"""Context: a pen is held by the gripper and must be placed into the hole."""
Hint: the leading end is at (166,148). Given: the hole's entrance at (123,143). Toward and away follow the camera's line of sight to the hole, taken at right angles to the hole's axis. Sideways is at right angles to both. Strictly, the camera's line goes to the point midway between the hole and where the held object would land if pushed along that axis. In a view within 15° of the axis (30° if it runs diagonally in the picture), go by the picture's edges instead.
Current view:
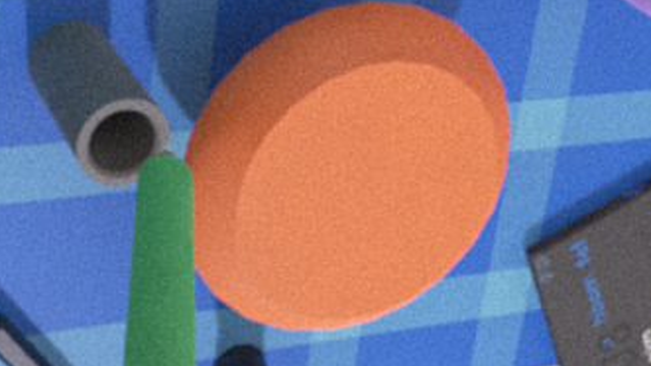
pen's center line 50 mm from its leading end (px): (161,306)
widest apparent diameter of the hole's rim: 71 px
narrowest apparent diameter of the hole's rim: 59 px
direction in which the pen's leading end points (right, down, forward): [0.03, -0.24, 0.97]
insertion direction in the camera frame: [-0.33, -0.34, 0.88]

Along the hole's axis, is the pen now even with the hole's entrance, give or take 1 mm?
no
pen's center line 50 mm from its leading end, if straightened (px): (297,335)
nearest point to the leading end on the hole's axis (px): (142,172)
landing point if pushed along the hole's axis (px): (146,120)

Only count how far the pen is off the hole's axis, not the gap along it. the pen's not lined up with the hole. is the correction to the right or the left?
to the left

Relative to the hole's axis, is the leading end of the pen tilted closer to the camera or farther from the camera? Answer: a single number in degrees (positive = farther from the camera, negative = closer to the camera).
17

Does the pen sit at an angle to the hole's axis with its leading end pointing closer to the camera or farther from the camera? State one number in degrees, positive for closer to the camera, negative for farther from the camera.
-17

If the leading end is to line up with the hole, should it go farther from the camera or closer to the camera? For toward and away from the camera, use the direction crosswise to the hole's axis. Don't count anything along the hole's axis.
farther

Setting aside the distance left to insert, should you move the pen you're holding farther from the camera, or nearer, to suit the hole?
Farther

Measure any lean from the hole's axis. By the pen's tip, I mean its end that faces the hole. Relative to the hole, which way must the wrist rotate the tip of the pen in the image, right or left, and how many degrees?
Left, 14 degrees

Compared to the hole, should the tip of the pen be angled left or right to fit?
Left.
